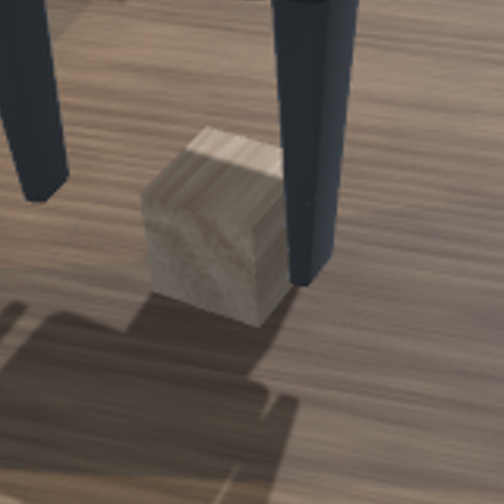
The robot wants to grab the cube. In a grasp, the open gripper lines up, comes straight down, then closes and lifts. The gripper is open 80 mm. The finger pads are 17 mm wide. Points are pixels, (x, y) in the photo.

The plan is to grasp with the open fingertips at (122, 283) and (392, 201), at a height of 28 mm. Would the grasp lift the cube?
No
